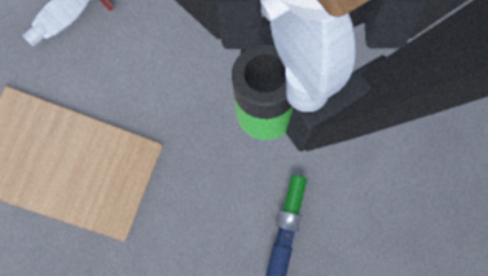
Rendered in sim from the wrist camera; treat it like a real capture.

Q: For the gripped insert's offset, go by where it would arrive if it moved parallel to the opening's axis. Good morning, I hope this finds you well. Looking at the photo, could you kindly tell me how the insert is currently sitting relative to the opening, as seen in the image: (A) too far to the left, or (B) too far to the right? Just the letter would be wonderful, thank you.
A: B
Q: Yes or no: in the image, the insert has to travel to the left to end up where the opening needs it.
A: Yes
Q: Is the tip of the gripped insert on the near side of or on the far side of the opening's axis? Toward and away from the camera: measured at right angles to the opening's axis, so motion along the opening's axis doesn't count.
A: Near side
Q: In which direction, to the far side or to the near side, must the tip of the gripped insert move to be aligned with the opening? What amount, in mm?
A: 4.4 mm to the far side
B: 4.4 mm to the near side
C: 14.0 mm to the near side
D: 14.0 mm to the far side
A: A
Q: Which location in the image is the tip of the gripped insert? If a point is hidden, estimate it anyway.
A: (307, 92)
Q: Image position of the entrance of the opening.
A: (265, 73)
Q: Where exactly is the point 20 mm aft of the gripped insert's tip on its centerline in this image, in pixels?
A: (310, 53)
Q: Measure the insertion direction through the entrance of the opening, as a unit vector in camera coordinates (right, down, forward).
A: [0.02, 0.50, 0.87]
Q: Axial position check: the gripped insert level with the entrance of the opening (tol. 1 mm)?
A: Yes
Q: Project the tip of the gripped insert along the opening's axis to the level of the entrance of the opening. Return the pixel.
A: (307, 93)
